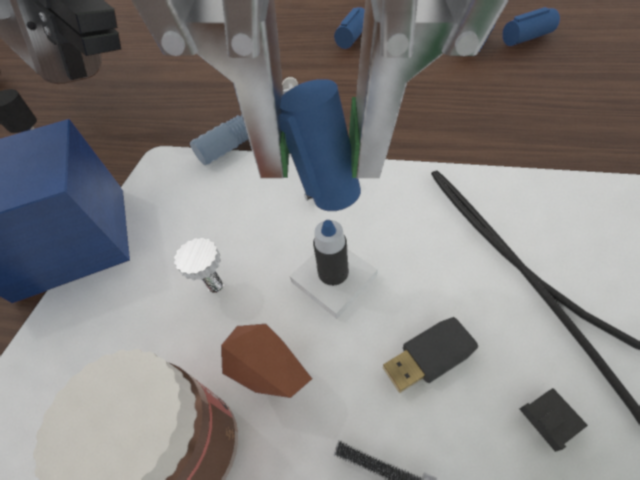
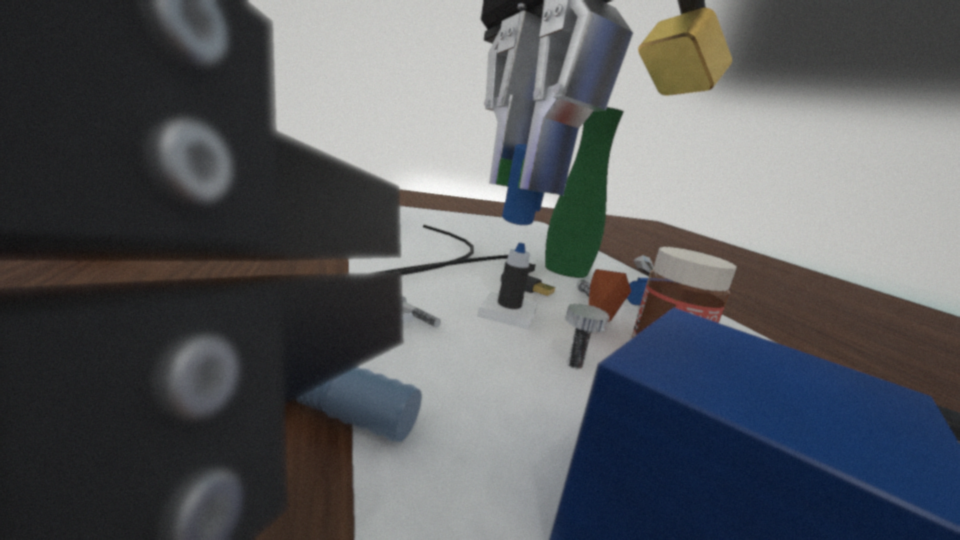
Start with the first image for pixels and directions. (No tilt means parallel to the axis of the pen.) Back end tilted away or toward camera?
away
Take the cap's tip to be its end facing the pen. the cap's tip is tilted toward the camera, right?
yes
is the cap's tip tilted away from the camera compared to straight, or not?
no
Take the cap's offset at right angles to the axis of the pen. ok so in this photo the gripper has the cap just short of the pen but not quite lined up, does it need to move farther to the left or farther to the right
farther to the left
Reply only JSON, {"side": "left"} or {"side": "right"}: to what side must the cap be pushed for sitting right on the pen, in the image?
{"side": "left"}
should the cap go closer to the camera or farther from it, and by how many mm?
closer to the camera, 3 mm
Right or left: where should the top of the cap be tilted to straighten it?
right
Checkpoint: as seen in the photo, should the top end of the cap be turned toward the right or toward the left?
right
